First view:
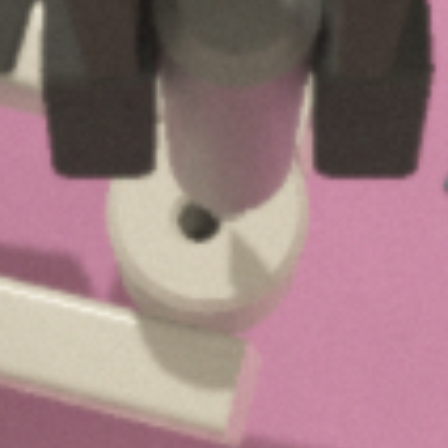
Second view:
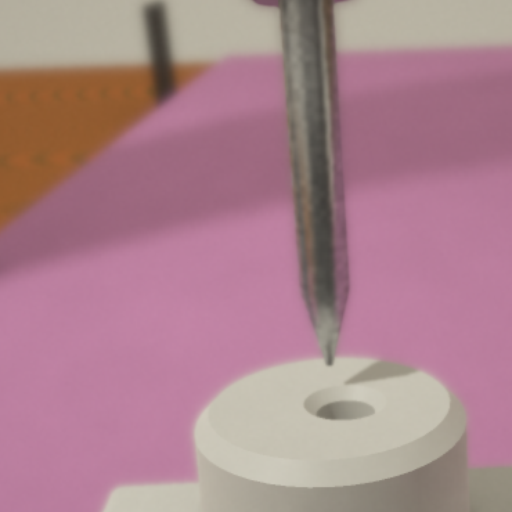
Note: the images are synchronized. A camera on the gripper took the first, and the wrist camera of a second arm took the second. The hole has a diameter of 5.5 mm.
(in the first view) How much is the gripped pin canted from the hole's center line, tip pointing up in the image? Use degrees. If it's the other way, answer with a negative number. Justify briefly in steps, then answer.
Tip at (227, 212)
50 mm back along its center line: (231, 121)
If it were straight, that would be at (231, 121)
The difference has a component of 0.0 px up in the image
At about 10.03 px/mm, that's 0.0 / 10.03 = 0.0 mm
Its back end leans asin(0.0 / 50) = 0° that way
Answer: 0

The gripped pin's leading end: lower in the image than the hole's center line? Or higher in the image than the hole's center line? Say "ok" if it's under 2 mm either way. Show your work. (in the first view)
Tip at (227, 212), hole at (199, 219)
Gap along the axis ≈ 2.4 mm
Pushed straight in, it lands at (227, 216)
Its miss has a component of 3.1 px up in the image
Scale that way ≈ 8.06 px/mm
Offset = 3.1 / 8.06 = 0.4 mm
Answer: ok

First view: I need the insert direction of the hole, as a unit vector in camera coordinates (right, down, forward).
[0.00, 0.23, 0.97]

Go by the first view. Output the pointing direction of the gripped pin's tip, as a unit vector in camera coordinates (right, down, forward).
[0.00, 0.23, 0.97]

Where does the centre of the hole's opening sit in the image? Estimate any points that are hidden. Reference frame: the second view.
(344, 401)

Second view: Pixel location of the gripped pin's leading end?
(329, 364)

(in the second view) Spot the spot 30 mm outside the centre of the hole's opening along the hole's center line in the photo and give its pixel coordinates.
(324, 70)

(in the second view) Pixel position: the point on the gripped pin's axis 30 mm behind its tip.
(309, 45)

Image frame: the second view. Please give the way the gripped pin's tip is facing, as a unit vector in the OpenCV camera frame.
[0.06, 0.98, 0.16]

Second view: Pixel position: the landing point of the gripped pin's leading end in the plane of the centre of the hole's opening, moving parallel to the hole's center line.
(331, 388)
